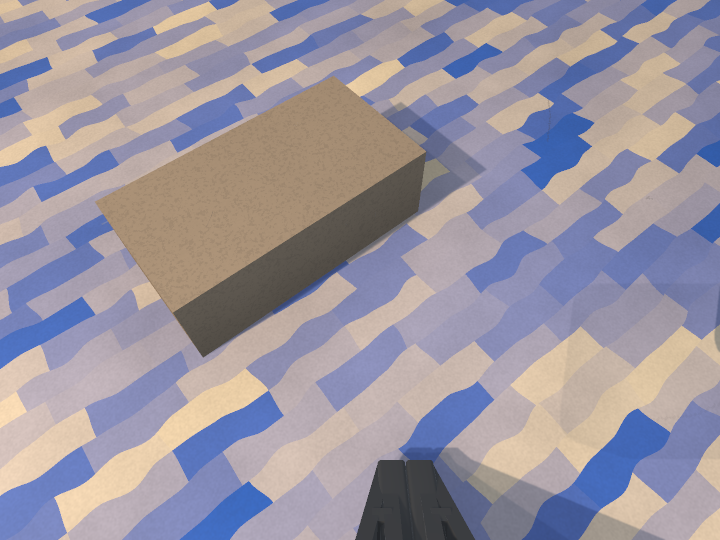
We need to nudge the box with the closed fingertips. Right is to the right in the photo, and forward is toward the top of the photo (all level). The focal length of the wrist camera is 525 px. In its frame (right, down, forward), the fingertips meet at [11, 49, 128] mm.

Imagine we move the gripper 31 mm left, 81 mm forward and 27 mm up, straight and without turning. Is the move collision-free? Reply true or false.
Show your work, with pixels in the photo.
Path of the gripper's tip: [404, 470] to [287, 148]
Height above the table: 6 mm to 33 mm
After 61 mm, a finger hits the box at [297, 233].
Answer: false

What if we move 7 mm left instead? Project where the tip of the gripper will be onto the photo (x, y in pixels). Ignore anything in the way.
[374, 470]
